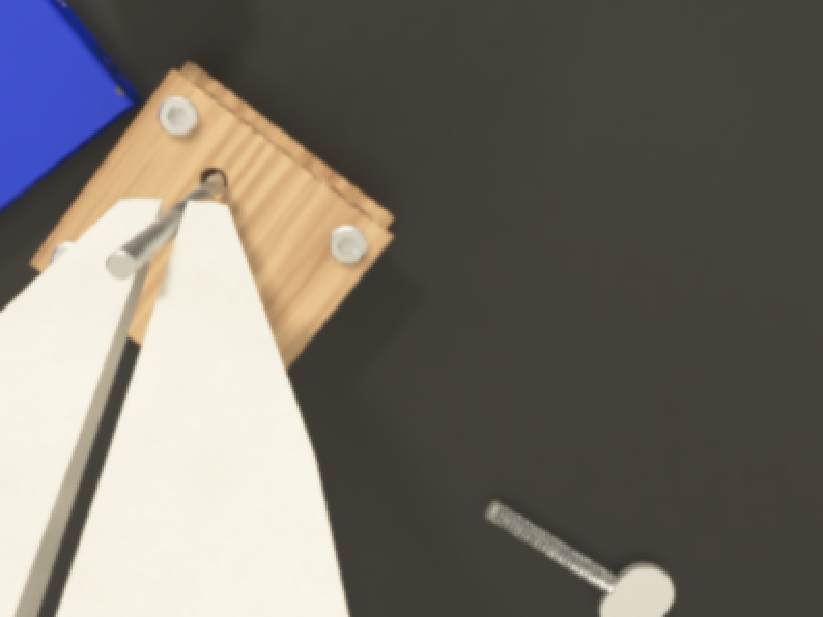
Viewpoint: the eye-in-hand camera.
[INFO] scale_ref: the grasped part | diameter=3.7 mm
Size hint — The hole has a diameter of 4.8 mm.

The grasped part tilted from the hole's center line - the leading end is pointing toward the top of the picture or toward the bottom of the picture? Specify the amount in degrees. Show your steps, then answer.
Leading end at (219, 183)
50 mm back along its center line: (144, 245)
If it were straight, that would be at (162, 255)
The difference has a component of 10.1 px toward the top of the picture
At about 7.5 px/mm, that's 10.1 / 7.5 = 1.3 mm
Its back end leans asin(1.3 / 50) = 1° that way, so its leading end points toward the bottom of the picture
Final answer: down, 1°
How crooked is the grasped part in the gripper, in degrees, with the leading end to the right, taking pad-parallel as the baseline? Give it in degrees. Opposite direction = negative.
4
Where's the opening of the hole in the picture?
(213, 181)
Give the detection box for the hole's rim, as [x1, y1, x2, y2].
[199, 168, 227, 195]
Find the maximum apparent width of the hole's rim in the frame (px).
28 px
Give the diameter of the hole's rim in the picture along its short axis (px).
27 px
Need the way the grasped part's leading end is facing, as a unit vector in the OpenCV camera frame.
[0.09, -0.19, 0.98]
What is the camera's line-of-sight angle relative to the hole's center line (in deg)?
14°
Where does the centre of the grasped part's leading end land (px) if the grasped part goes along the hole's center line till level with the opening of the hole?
(220, 181)
